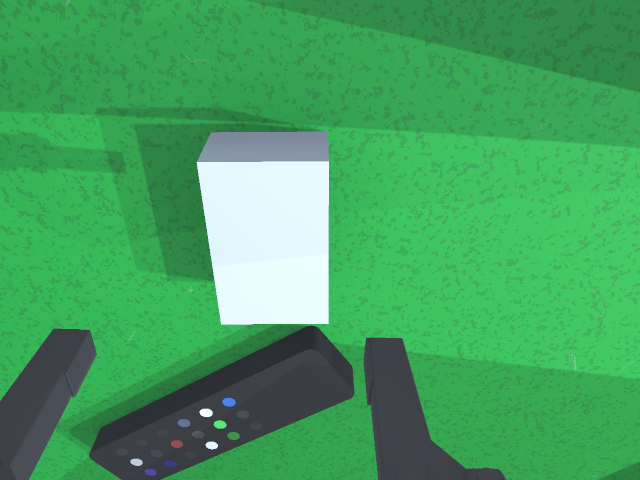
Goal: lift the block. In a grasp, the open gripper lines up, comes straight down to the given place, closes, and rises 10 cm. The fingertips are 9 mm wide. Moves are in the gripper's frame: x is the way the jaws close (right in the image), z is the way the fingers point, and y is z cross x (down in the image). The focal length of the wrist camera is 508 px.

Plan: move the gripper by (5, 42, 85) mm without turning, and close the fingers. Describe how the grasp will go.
It's held firmly, and lifts cleanly.

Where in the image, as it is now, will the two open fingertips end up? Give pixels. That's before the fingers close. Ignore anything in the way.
(193, 277) and (353, 282)

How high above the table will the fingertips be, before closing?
15 mm

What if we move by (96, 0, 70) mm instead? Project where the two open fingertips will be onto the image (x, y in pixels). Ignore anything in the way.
(409, 219) and (595, 225)

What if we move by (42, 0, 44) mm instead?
(263, 254) and (475, 261)

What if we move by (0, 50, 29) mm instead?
(151, 384) and (347, 389)

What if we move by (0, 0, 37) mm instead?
(135, 262) and (356, 268)
